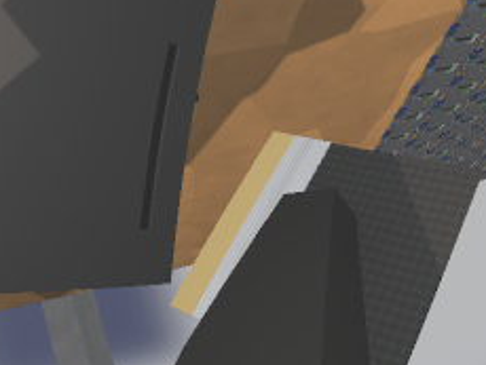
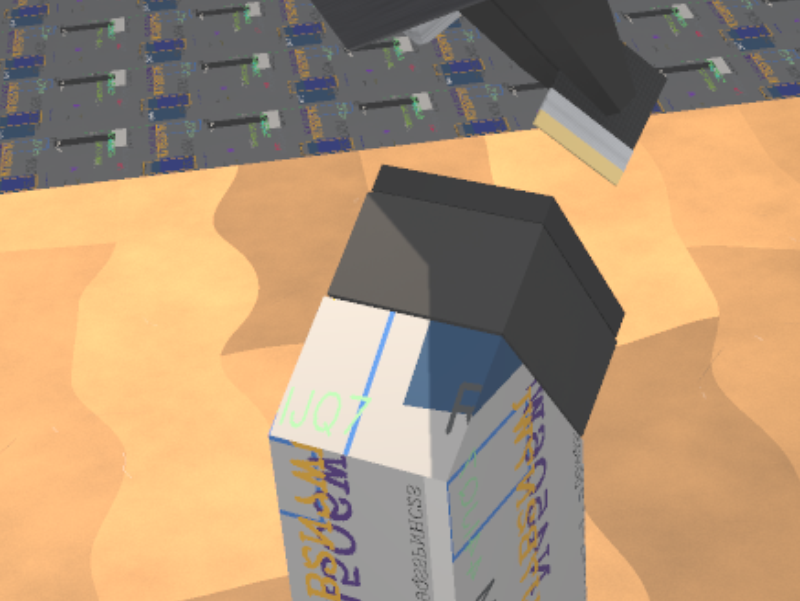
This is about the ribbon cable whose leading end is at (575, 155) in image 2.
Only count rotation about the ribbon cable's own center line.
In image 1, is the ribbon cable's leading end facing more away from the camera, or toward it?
away
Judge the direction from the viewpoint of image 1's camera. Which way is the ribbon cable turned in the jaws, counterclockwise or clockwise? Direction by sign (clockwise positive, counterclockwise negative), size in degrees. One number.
-0.1
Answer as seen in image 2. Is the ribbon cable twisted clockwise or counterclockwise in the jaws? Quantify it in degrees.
0.1° clockwise
